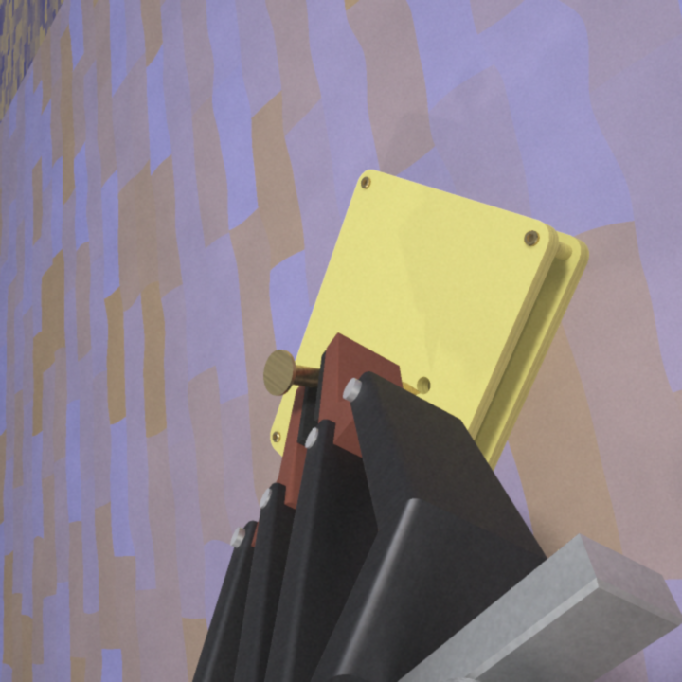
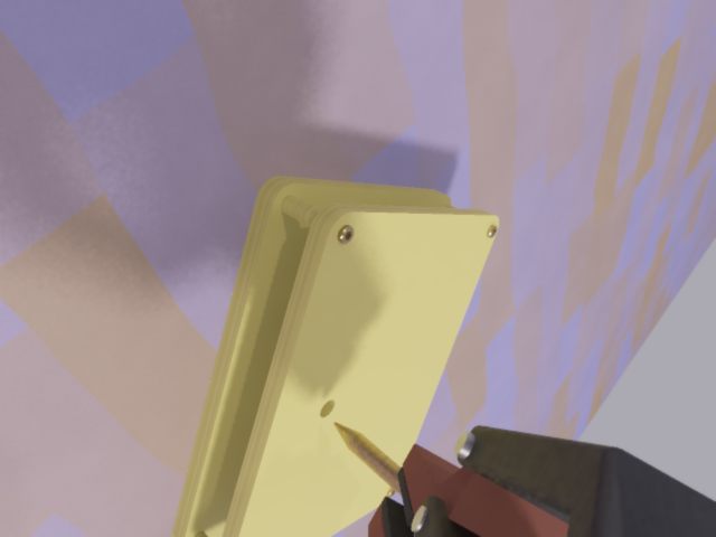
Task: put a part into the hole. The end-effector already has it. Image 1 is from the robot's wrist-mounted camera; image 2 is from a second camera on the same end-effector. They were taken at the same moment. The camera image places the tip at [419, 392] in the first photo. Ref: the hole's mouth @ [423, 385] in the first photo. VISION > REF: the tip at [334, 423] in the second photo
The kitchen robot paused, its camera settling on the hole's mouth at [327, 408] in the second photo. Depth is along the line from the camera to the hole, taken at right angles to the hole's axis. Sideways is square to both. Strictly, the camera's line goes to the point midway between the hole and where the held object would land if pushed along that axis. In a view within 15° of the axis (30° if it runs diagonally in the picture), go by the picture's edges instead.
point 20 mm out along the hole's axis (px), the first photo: [382, 382]
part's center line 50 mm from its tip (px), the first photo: [302, 375]
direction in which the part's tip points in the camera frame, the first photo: [0.70, 0.15, 0.70]
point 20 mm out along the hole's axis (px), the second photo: [379, 449]
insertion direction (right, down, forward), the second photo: [-0.73, -0.41, 0.55]
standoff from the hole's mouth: 6.6 mm
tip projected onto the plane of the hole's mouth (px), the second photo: [318, 410]
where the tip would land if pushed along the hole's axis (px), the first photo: [431, 393]
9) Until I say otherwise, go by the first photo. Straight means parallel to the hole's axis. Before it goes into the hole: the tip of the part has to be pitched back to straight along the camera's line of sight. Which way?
Toward the lens
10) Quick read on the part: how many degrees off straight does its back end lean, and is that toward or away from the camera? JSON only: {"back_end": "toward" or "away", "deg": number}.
{"back_end": "toward", "deg": 2}
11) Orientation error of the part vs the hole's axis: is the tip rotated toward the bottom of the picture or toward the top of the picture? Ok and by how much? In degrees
down, 3 degrees
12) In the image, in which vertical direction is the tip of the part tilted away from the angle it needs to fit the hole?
Down
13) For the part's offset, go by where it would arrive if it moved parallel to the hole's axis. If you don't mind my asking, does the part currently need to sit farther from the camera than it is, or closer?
farther
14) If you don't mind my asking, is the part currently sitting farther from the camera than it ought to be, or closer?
closer
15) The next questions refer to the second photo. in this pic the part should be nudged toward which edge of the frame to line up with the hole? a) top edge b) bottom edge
a
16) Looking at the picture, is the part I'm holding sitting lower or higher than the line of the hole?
lower
